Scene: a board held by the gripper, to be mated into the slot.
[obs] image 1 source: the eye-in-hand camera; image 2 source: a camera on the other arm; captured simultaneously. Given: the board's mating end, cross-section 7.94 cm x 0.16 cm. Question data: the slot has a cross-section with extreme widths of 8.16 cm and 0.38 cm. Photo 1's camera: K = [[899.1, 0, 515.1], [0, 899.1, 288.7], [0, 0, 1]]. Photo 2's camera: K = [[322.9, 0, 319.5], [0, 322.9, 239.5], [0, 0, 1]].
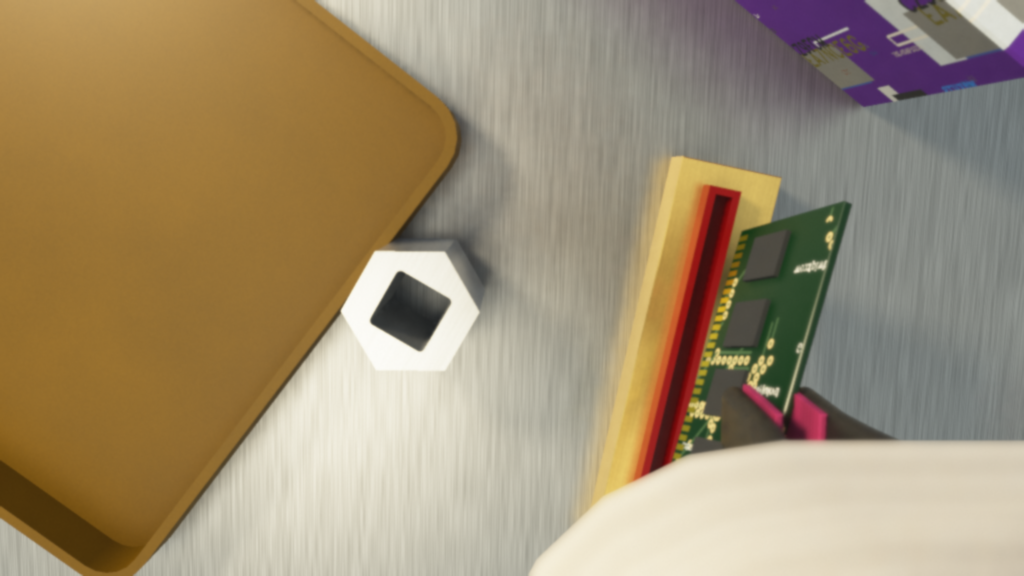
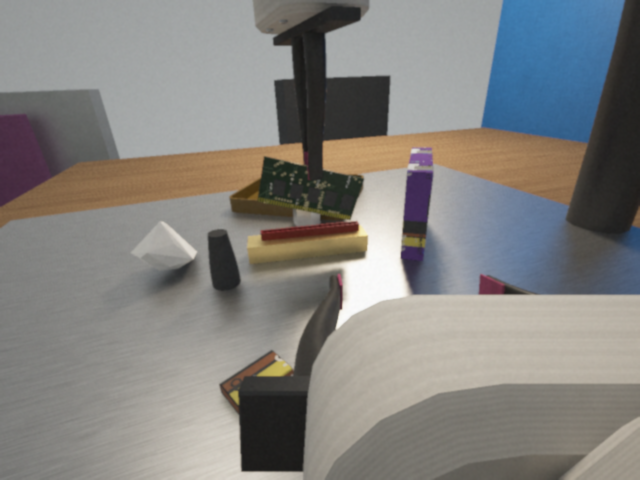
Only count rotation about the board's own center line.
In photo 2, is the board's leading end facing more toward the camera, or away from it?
away
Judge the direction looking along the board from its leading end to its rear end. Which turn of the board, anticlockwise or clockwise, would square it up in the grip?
clockwise
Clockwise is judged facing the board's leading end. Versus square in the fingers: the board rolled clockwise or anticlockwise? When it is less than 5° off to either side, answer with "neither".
anticlockwise
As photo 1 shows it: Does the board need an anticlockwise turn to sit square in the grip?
yes
